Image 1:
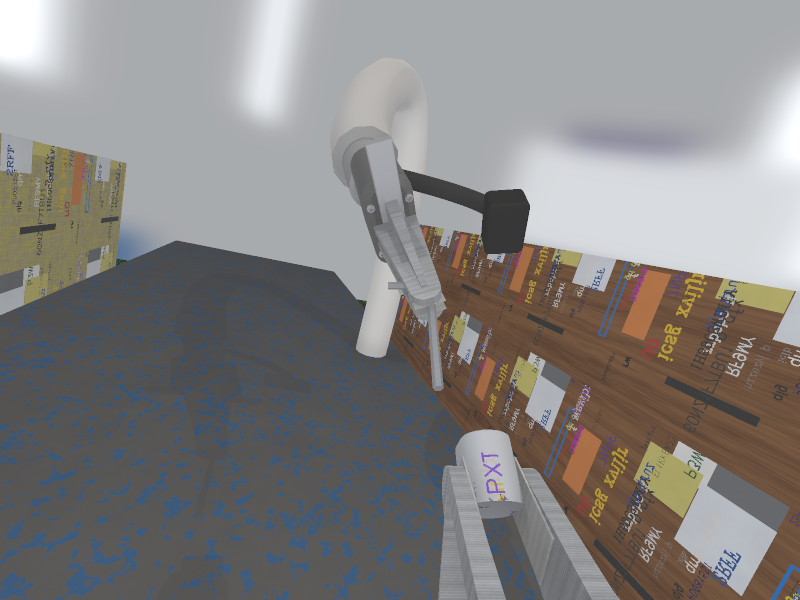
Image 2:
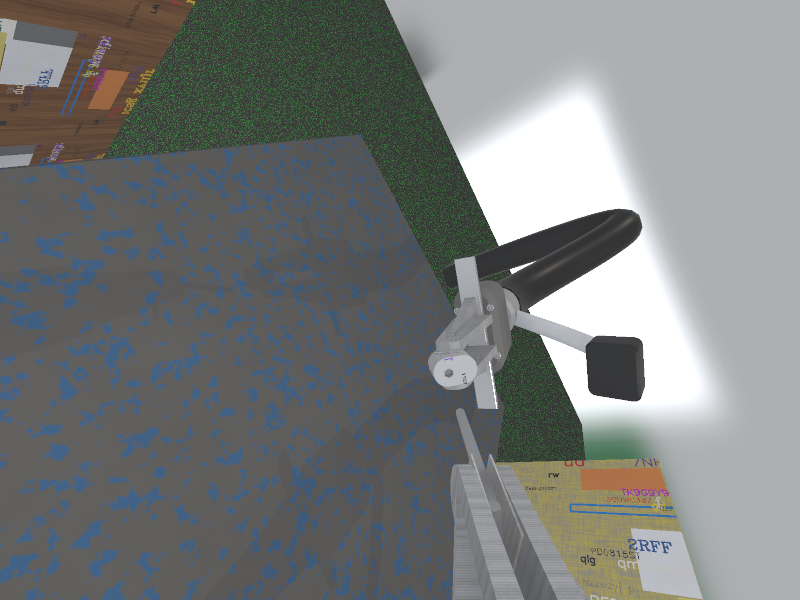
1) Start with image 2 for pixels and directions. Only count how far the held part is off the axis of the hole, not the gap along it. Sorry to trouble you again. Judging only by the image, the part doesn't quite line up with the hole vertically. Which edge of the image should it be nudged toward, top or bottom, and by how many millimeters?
Top, 10.4 mm
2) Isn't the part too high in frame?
No
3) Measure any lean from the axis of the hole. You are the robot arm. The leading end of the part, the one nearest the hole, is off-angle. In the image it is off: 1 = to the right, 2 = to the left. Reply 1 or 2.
1
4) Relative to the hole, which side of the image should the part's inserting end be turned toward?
Left
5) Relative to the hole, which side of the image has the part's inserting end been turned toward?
Right
